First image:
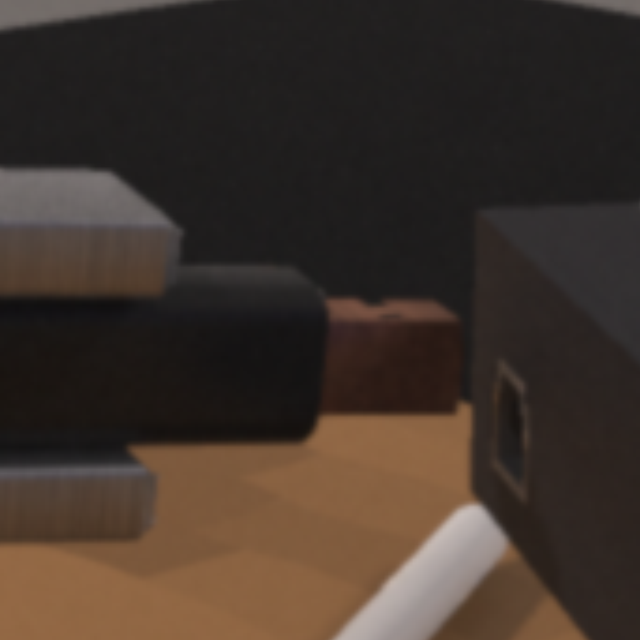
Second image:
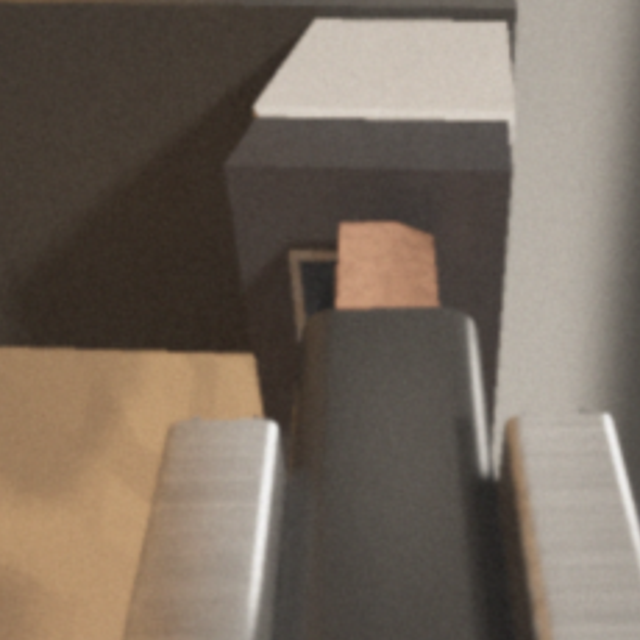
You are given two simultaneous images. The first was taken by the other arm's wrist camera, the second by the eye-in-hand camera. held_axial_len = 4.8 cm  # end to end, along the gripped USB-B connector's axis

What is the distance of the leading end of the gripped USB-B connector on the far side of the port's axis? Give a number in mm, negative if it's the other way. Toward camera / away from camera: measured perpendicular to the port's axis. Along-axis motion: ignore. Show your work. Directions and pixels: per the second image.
The second image: tip at x=387, y=265, port at x=344, y=303
The first image: tip at x=443, y=355, port at x=510, y=428
Let g be the gap along the axis, d the offset away from the second image's camera, and s the offset to the right in the second image
s ≈ 2.9 mm
In the second image it looks -4.0 mm out along the axis: 0.47 g + 0.88 d - 0.03 s = -4.0
In the first image it looks 4.9 mm out along the axis: 0.97 g - 0.21 d - 0.14 s = 4.9
Solving: g = 4.0 mm, d = -6.6 mm
=> -6.6
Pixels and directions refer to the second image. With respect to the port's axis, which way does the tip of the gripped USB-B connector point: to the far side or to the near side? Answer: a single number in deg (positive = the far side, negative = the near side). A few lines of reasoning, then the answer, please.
Tip at x=387, y=265
30 mm back along its center line: x=393, y=554
If it were straight, that would be at x=341, y=496
The difference has a component of 50.2 px to the far side
At about 12.67 px/mm, that's 50.2 / 12.67 = 4.0 mm
Its tail end leans asin(4.0 / 30) = 8° that way, so its tip points to the near side
=> -8
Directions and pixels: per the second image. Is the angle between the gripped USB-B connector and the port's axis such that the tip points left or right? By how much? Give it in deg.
8° left
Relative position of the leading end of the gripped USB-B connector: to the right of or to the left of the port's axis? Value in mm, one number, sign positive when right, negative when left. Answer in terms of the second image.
+2.9
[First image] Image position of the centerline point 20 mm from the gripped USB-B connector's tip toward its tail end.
x=204, y=355
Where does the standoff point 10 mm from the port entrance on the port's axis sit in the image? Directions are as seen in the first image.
x=385, y=435
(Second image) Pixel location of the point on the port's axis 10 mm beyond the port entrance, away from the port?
x=328, y=360
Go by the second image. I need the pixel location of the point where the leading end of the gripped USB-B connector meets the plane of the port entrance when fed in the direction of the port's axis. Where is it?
x=391, y=244
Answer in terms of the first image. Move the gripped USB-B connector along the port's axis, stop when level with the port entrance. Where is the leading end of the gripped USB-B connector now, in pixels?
x=493, y=352
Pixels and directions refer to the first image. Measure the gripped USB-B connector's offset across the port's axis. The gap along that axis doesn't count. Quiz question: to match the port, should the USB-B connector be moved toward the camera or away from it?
Toward it
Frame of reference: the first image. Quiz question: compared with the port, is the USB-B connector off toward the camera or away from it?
Away from it
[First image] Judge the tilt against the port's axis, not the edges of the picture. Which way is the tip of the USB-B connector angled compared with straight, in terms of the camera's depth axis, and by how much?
Away from the camera, 11°
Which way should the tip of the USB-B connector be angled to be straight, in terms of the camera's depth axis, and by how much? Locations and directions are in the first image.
Toward the camera, 11°
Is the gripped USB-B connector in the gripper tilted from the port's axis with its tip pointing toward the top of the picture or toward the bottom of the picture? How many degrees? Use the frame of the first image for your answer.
2° down
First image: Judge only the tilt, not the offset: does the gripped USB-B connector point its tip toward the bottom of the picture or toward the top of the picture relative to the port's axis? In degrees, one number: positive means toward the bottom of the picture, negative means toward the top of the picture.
+2
